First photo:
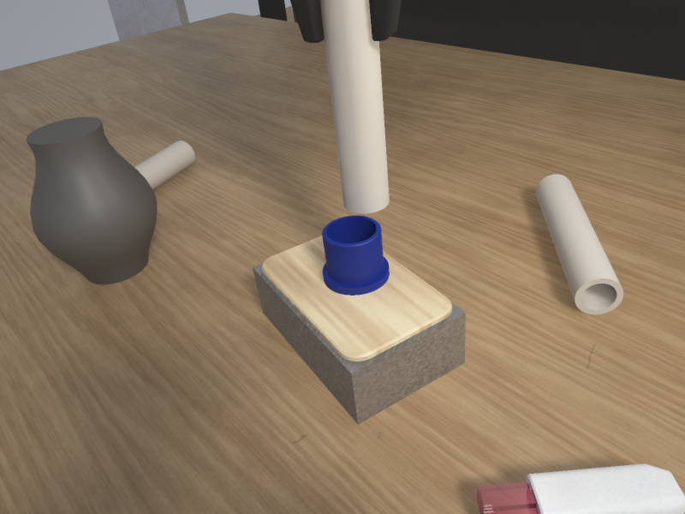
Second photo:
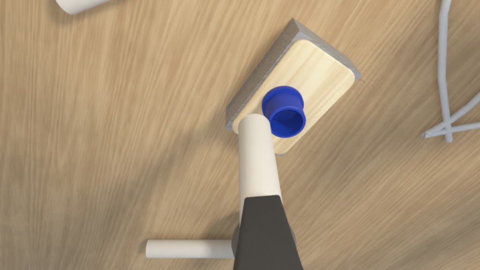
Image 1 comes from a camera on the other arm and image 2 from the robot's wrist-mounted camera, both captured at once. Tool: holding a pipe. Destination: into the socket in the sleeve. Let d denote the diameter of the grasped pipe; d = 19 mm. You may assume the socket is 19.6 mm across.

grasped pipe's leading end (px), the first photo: (366, 202)
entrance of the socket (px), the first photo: (351, 229)
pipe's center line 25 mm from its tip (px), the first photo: (361, 145)
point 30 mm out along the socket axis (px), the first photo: (343, 158)
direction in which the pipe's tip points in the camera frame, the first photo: [0.10, 0.83, 0.55]
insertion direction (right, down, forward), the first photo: [0.10, 0.83, 0.55]
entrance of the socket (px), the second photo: (286, 123)
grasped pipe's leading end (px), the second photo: (254, 127)
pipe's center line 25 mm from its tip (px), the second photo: (256, 154)
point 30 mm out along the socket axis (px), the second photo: (294, 156)
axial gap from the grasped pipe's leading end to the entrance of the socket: 1.6 mm
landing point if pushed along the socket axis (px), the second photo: (254, 125)
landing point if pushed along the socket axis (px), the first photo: (366, 205)
